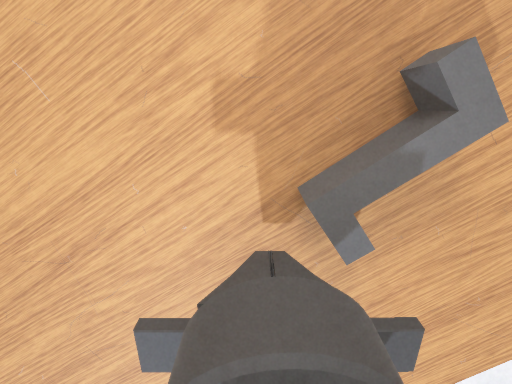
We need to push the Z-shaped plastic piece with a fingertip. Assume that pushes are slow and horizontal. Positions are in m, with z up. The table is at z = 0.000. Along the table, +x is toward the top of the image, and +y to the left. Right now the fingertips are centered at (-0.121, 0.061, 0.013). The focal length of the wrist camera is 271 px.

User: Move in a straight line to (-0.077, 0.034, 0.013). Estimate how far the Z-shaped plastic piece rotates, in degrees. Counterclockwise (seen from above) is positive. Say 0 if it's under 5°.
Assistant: -9
